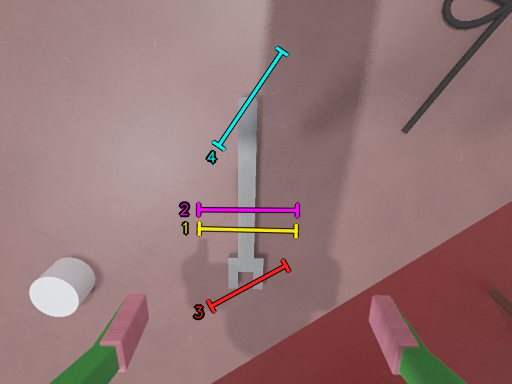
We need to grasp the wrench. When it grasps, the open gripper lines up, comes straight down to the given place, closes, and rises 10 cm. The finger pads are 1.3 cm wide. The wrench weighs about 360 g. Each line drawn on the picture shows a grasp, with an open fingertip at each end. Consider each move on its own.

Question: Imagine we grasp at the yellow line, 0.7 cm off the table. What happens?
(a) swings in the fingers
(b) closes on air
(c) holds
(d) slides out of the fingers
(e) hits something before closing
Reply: c

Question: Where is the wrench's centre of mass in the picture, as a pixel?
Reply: (246, 210)

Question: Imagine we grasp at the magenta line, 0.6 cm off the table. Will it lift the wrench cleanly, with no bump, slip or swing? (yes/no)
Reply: yes
